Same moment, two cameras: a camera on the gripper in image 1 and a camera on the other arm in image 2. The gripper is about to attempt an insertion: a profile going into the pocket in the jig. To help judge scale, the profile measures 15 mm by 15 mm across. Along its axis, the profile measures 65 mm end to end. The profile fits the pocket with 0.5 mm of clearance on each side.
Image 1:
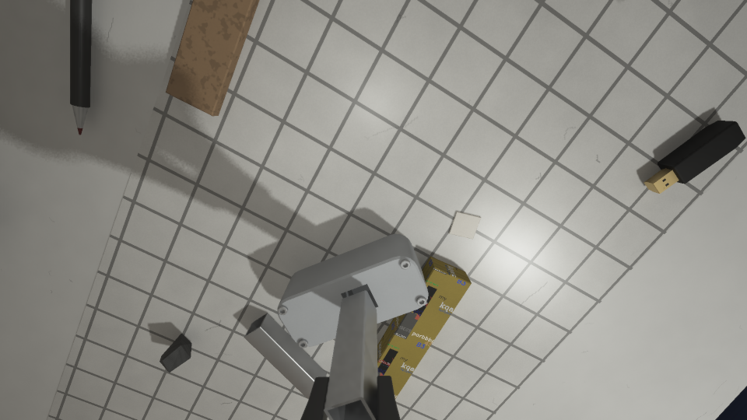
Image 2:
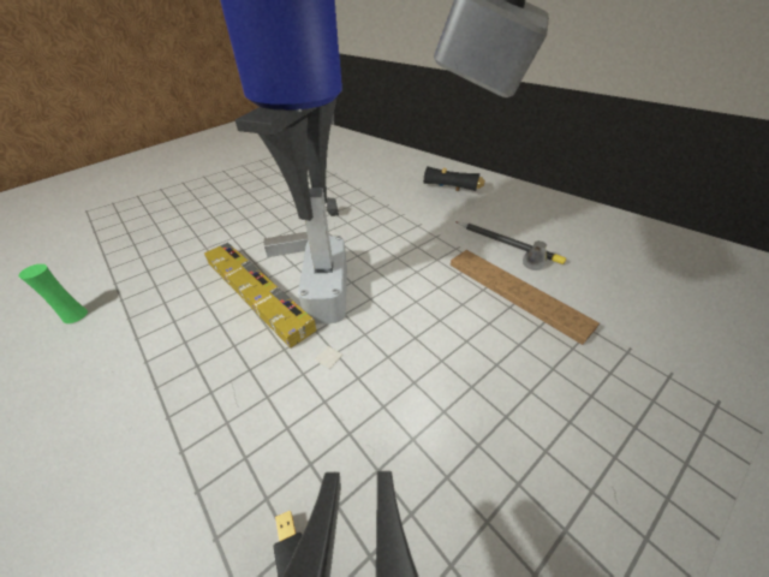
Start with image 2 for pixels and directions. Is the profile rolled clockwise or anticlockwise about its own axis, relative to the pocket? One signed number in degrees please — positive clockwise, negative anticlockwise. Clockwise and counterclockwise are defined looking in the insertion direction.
0
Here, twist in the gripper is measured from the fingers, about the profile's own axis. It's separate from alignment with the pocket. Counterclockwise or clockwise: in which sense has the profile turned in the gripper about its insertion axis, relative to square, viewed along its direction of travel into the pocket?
Counterclockwise
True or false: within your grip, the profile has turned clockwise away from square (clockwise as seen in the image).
False
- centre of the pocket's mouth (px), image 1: [359, 300]
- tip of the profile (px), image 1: [359, 305]
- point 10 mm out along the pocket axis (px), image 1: [358, 311]
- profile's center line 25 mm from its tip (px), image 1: [357, 337]
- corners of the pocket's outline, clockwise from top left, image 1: [340, 293], [367, 283], [378, 306], [352, 316]
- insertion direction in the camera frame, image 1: [0.00, -0.32, 0.95]
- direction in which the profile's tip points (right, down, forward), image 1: [0.00, -0.32, 0.95]
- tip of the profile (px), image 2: [323, 263]
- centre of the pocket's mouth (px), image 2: [323, 267]
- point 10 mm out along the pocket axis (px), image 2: [322, 258]
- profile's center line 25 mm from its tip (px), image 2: [319, 238]
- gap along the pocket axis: 4.7 mm
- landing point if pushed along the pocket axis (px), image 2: [323, 267]
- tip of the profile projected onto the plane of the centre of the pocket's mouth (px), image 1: [359, 300]
